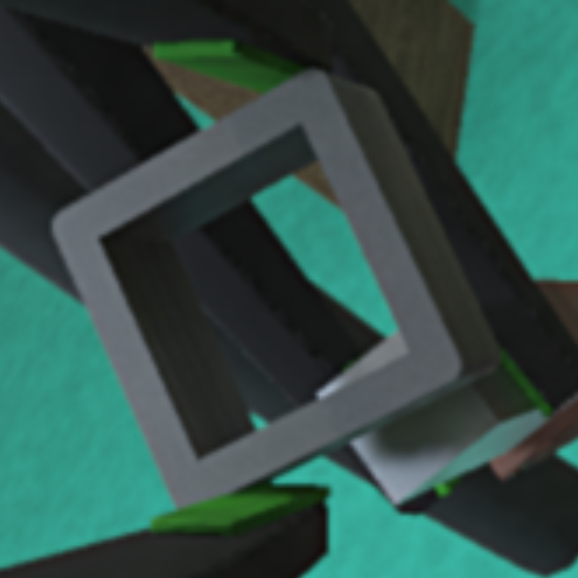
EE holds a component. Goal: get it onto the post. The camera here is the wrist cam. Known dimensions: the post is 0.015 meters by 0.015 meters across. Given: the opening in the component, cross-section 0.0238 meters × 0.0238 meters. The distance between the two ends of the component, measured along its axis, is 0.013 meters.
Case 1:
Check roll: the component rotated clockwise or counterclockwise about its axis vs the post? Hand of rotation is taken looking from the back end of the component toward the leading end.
Clockwise

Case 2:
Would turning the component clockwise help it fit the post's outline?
No.

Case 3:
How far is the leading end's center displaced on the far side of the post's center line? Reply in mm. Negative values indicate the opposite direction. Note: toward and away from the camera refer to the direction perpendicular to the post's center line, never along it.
6.2

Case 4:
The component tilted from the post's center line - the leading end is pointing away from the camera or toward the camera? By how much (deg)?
0 degrees

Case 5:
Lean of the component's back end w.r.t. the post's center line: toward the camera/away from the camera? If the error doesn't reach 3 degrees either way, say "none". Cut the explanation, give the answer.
none

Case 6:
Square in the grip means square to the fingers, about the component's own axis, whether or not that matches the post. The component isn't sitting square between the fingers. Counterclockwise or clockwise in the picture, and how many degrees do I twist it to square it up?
Clockwise, 27°

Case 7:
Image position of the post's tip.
[407, 408]

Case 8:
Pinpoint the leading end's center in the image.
[310, 291]

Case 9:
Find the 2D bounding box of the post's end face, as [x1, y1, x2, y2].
[317, 312, 500, 504]

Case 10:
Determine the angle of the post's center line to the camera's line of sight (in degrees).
21 degrees

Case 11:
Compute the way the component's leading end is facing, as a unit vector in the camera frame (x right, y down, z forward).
[0.21, 0.00, 0.98]

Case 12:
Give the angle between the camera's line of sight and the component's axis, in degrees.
25 degrees

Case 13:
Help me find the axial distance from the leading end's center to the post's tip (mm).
7.7 mm

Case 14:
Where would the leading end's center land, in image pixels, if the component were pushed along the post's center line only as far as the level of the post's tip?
[340, 291]
